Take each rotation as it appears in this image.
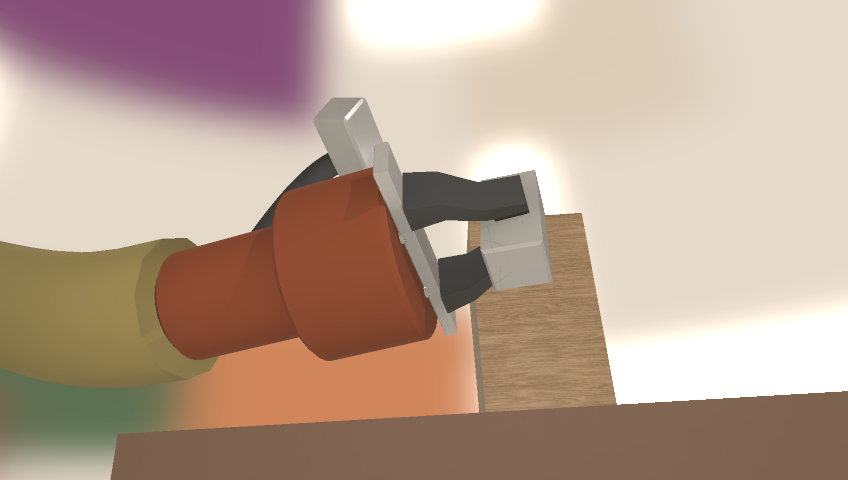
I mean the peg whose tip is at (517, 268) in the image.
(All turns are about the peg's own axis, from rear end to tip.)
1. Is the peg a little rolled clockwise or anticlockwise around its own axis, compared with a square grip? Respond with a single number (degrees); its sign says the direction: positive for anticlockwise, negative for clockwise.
0.0

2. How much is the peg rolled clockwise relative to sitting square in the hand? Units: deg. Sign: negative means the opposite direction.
0.0
